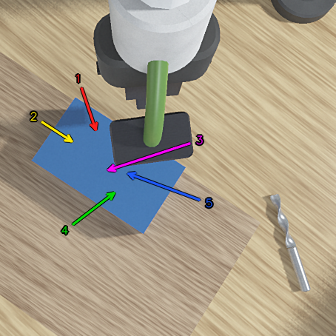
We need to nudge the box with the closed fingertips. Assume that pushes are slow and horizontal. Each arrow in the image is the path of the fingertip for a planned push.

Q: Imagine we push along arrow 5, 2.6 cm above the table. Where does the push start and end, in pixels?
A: From (199, 199) to (128, 173)

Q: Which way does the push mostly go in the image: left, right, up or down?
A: left

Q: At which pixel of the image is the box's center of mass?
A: (109, 167)

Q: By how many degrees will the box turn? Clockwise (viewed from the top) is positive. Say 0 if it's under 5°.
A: 0
